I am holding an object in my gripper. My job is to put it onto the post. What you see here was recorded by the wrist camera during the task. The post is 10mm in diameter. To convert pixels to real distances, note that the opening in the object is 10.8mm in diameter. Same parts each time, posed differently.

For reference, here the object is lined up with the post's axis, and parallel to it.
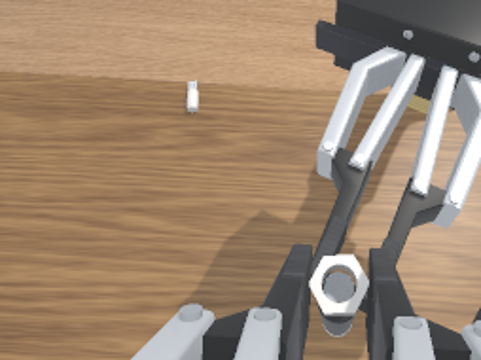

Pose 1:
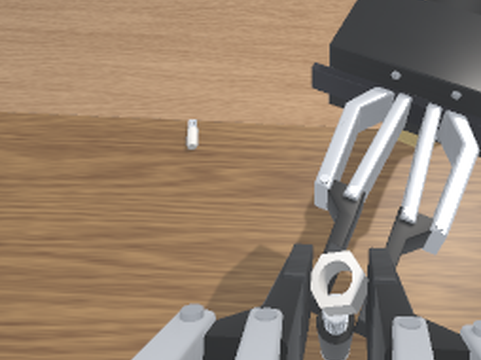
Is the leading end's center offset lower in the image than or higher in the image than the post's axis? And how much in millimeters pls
Higher, 1.9 mm
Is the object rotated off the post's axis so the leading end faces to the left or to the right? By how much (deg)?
Right, 17°
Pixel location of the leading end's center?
(343, 288)

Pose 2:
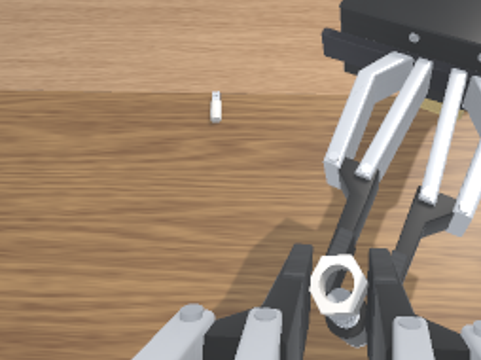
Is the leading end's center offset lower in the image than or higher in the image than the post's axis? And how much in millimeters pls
Higher, 4.8 mm
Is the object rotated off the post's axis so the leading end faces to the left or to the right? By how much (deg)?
Right, 5°
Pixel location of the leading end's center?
(341, 287)

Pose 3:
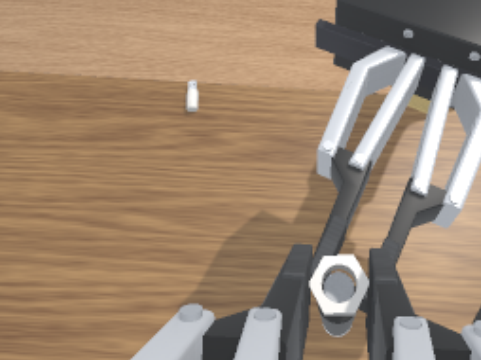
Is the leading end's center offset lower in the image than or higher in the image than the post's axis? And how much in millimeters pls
Higher, 0.1 mm
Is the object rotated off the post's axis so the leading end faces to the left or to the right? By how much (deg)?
0°
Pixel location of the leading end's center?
(339, 287)

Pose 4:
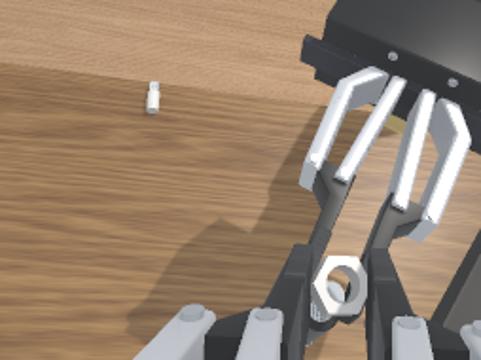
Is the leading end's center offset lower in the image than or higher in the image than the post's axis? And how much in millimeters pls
Higher, 1.4 mm
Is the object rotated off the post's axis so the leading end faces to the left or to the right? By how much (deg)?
Left, 9°
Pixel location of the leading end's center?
(334, 287)

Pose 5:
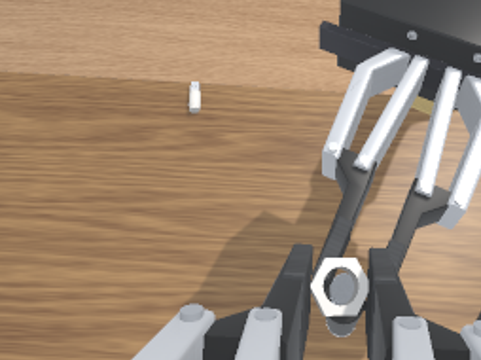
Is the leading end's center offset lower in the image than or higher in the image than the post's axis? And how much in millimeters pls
Higher, 0.4 mm
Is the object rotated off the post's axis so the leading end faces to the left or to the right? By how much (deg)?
Left, 7°
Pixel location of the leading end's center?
(337, 287)
